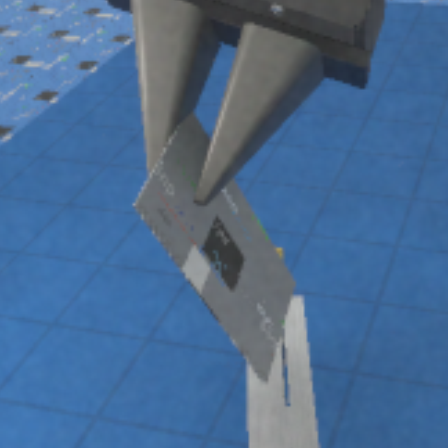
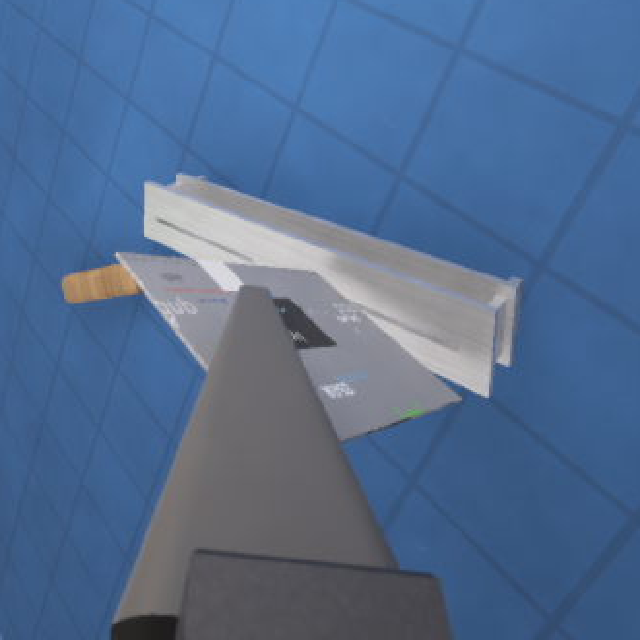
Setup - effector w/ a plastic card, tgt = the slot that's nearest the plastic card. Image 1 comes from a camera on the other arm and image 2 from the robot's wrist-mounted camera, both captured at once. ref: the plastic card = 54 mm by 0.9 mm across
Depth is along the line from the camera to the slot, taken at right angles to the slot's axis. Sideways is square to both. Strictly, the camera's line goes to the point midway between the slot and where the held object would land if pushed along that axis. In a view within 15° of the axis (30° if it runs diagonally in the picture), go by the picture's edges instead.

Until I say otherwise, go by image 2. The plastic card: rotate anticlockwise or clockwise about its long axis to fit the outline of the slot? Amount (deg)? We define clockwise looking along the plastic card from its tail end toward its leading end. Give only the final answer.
anticlockwise, 17°

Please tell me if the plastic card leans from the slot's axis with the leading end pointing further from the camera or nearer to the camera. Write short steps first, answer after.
Leading end at (379, 328)
50 mm back along its center line: (287, 334)
If it were straight, that would be at (277, 415)
The difference has a component of 41.6 px nearer to the camera
At about 2.99 px/mm, that's 41.6 / 2.99 = 13.9 mm
Its tail end leans asin(13.9 / 50) = 16° that way, so its leading end points further from the camera
Answer: further

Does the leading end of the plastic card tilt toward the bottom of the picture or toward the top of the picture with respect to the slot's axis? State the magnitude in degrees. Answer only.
down, 14°

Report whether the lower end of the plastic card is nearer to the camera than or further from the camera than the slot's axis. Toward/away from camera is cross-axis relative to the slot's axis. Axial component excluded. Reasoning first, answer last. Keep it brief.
Image 2: leading end at (379, 328), slot at (370, 311)
Image 1: leading end at (281, 331), slot at (283, 354)
Let g be the gap along the axis, d the offset away from image 2's camera, and s the offset downward in image 2
s ≈ 5.0 mm
In image 2 it looks 0.8 mm out along the axis: 0.62 g + 0.79 d - 0.02 s = 0.8
In image 1 it looks 9.3 mm out along the axis: 0.73 g - 0.43 d + 0.53 s = 9.3
Solving: g = 6.7 mm, d = -4.1 mm
Answer: nearer

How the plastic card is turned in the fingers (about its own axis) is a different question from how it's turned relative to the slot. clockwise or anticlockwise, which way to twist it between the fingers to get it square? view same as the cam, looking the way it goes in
clockwise

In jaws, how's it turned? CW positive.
-7°
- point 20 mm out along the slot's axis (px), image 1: (279, 315)
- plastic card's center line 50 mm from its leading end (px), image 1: (219, 236)
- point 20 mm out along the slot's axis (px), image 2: (336, 338)
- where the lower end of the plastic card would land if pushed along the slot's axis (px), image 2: (389, 319)
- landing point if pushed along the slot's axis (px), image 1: (282, 343)
